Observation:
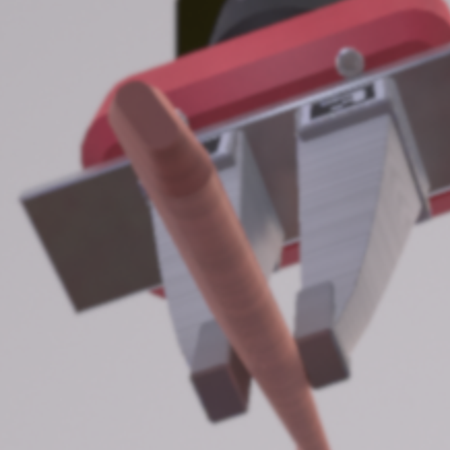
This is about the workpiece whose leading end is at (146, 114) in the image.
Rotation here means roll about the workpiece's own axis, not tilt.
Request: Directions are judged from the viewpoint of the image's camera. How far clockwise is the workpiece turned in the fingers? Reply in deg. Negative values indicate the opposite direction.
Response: -19

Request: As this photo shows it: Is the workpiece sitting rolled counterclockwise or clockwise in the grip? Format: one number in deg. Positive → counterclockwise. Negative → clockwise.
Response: +19

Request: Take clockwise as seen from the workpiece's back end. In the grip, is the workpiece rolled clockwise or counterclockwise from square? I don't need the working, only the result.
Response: Clockwise

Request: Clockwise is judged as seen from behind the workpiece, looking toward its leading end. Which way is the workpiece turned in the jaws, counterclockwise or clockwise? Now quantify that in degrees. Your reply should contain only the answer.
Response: Clockwise, 19°
